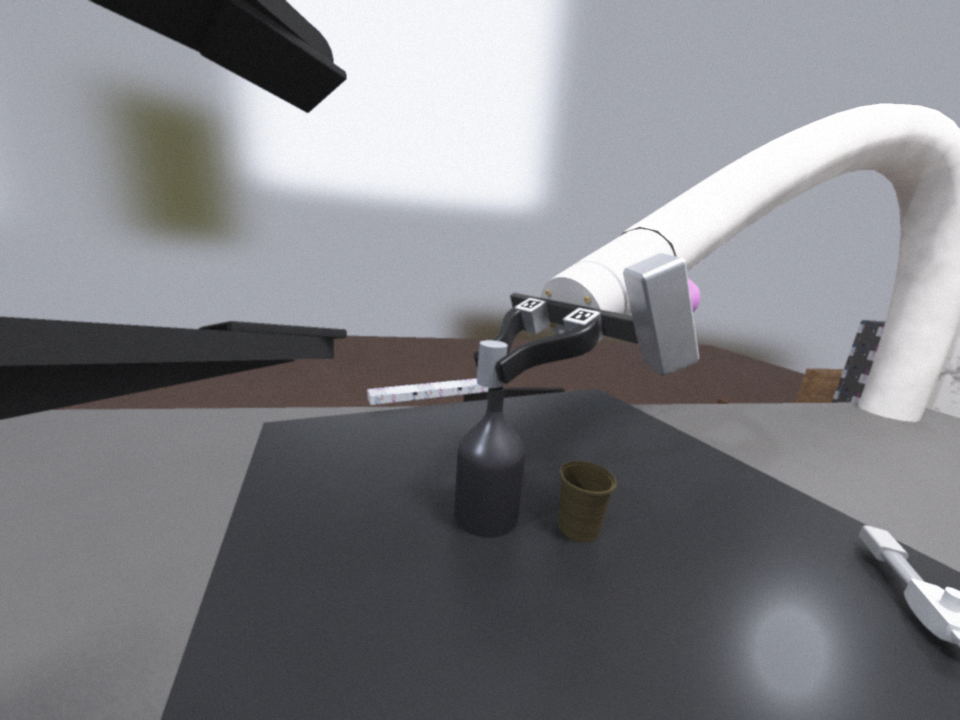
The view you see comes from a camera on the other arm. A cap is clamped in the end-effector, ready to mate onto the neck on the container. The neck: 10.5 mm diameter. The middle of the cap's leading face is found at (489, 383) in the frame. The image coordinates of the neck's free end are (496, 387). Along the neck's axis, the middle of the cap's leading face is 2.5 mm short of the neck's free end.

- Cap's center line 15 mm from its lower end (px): (492, 360)
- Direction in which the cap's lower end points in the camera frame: [-0.08, 0.95, 0.29]
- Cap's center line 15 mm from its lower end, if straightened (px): (491, 360)
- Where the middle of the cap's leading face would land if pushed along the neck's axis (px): (489, 386)
